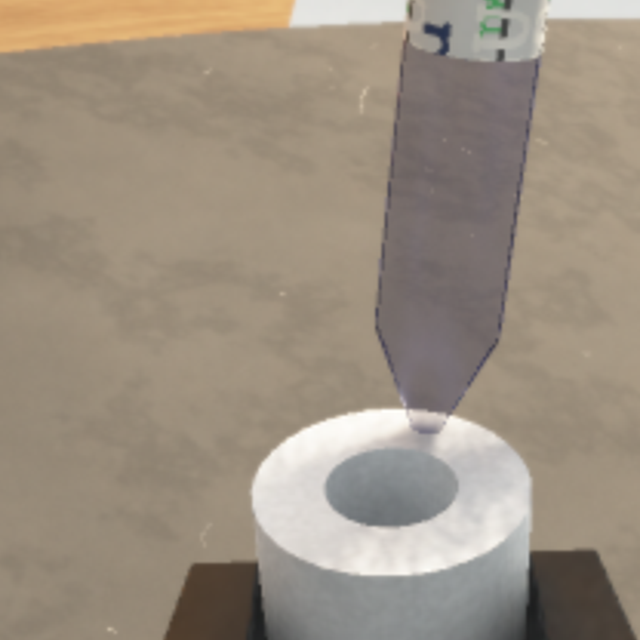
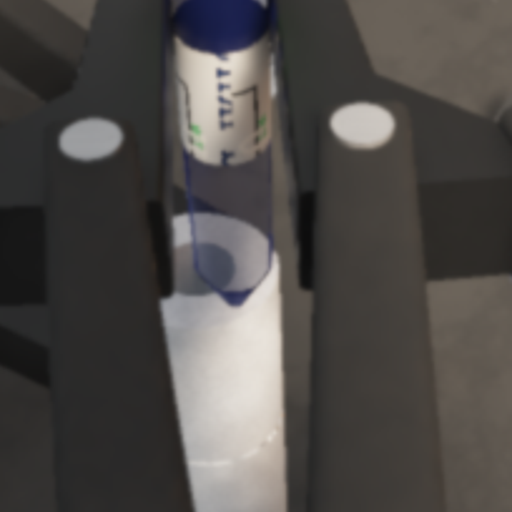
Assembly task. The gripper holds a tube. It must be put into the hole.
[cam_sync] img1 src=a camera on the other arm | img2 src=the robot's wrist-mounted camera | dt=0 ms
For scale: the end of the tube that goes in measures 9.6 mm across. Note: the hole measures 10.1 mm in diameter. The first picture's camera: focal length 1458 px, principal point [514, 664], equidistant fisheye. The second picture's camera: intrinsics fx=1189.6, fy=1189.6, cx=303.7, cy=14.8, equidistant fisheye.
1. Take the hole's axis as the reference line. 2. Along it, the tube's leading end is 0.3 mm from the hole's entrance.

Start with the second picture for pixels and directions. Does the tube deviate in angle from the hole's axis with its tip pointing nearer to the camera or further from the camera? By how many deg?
Further, 8 degrees

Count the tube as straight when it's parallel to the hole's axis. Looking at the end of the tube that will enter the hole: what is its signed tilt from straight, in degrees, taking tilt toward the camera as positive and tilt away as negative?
-8°

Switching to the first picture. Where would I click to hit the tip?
[426, 426]

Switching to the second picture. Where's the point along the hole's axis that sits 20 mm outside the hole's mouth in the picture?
[186, 151]

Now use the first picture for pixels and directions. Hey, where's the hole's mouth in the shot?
[391, 486]

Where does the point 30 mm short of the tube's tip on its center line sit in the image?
[470, 59]

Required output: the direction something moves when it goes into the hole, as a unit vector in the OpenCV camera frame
[-0.03, 0.73, 0.69]

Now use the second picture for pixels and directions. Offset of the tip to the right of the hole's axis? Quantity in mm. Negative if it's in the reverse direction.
4.6

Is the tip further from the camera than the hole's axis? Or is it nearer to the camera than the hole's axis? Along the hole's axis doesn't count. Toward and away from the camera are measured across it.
Nearer

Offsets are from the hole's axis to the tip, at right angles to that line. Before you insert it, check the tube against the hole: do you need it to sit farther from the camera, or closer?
Farther

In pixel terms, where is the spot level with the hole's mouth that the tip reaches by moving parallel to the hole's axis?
[236, 301]

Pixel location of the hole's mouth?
[197, 268]

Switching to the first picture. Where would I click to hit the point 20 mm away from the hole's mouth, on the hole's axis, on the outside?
[384, 248]

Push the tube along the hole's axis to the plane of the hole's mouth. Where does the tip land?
[426, 429]

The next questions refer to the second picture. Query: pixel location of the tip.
[236, 300]
